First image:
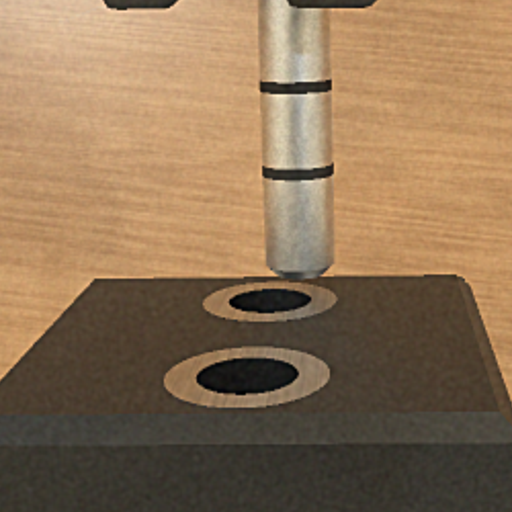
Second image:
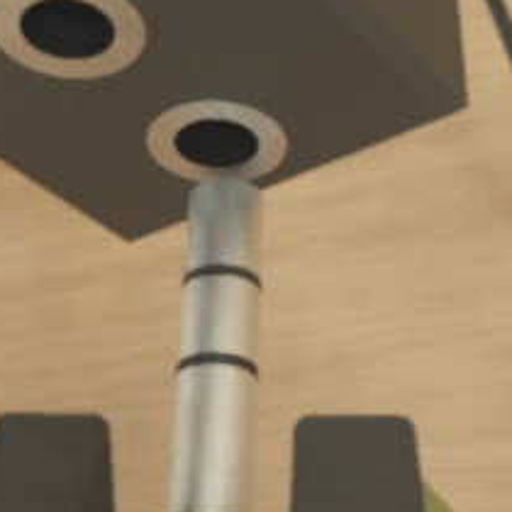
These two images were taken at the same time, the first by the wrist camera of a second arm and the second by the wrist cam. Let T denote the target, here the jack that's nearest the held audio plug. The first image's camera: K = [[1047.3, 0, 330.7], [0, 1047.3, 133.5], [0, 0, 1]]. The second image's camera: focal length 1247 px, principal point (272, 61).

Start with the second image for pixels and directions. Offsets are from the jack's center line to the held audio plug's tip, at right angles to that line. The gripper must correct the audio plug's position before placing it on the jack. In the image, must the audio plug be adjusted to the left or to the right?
To the left

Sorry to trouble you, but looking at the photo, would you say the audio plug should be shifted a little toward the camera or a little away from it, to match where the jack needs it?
toward
